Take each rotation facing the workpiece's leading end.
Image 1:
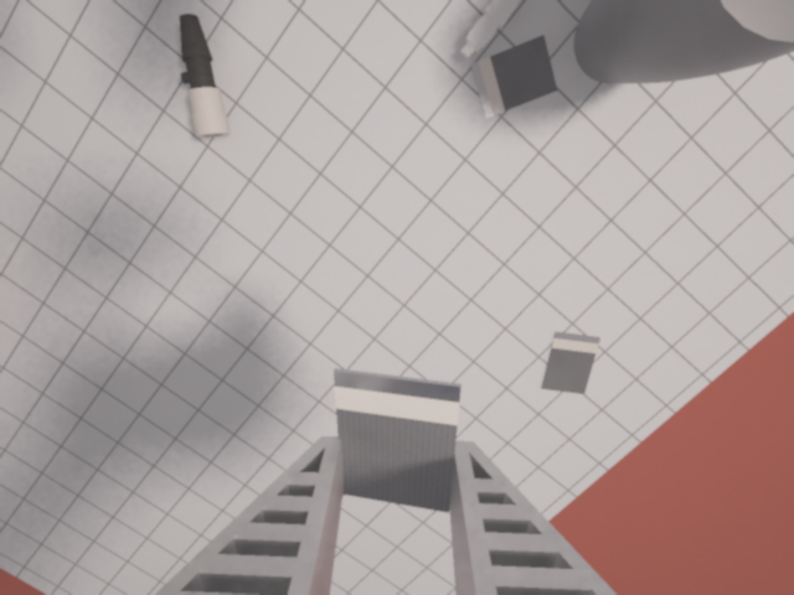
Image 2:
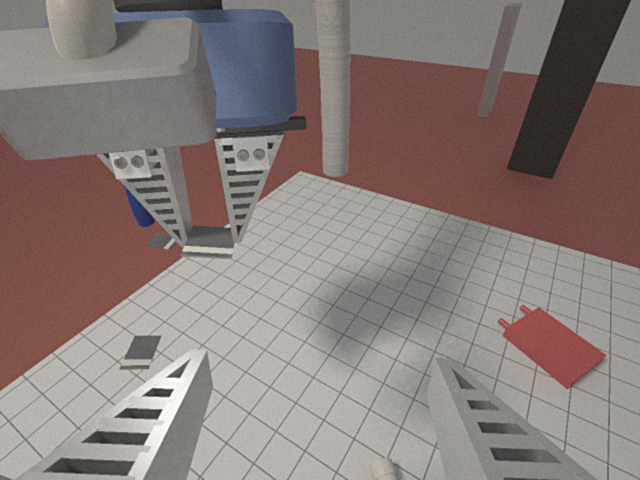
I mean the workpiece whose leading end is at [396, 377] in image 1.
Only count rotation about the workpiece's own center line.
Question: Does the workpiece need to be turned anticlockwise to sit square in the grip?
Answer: Yes

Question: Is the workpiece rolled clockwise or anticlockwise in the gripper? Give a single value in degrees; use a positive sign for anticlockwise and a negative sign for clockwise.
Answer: -9
